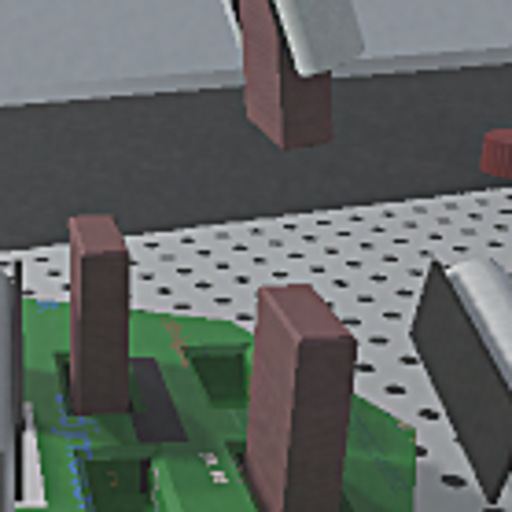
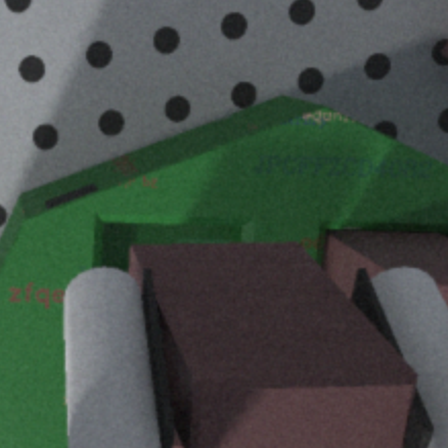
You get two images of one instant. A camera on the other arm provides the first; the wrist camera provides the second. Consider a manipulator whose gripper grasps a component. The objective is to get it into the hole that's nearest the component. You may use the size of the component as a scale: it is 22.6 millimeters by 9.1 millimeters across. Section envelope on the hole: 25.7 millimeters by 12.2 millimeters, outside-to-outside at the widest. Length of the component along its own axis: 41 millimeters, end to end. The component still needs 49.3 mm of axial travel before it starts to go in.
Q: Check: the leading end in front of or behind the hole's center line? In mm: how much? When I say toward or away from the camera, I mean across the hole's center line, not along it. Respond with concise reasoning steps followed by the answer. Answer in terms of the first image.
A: The first image: leading end at (287, 131), hole at (231, 374)
The second image: leading end at (210, 273), hole at (172, 258)
Let g be the gap along the axis, d the offset away from the first image's camera, and s the offset to the right in the first image
s ≈ 7.4 mm
In the first image it looks 46.7 mm out along the axis: 0.9 g + 0.44 d - 0.01 s = 46.7
In the second image it looks 4.7 mm out along the axis: 0.27 g - 0.8 d - 0.54 s = 4.7
Solving: g = 49.2 mm, d = 5.7 mm
So: Behind, 5.7 mm
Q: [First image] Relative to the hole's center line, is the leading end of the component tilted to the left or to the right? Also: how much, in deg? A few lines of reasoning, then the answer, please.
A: Leading end at (287, 131)
10 mm back along its center line: (285, 79)
If it were straight, that would be at (292, 78)
The difference has a component of 6.7 px to the left
At about 5.58 px/mm, that's 6.7 / 5.58 = 1.2 mm
Its back end leans asin(1.2 / 10) = 7° that way, so its leading end points to the right
So: Right, 7°
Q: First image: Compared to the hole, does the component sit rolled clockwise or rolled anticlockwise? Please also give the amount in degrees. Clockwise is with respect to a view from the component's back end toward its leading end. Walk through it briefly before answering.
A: Across its leading end, its midline runs from (267, 135) to (307, 127)
Matched to the hole, that would run from (267, 135) to (308, 127)
So it's rolled about 2° anticlockwise
So: Anticlockwise, 2°
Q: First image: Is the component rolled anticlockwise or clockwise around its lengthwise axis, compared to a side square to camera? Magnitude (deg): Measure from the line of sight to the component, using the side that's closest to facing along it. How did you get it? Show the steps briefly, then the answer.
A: Across its leading end, its midline runs from (267, 135) to (307, 127)
Square to the camera, that would run from (266, 133) to (308, 129)
So it's rolled about 17° anticlockwise
So: Anticlockwise, 17°
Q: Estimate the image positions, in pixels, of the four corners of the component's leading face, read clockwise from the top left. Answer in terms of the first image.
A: (251, 120), (289, 113), (327, 143), (285, 151)
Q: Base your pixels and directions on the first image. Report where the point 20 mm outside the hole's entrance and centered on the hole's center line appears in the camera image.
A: (237, 283)
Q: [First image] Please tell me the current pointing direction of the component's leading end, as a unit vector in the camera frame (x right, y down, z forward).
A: [0.17, 0.88, 0.45]
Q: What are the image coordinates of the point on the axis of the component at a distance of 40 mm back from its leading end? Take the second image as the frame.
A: (300, 416)
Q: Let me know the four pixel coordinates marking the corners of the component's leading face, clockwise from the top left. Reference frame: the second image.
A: (134, 247), (290, 245), (284, 297), (132, 300)
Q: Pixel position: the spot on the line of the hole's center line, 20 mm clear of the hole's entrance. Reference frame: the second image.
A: (191, 284)
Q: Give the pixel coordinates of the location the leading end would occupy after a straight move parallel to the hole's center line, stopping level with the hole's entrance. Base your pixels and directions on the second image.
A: (157, 211)
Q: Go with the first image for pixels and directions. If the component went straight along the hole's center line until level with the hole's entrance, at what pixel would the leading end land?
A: (269, 365)
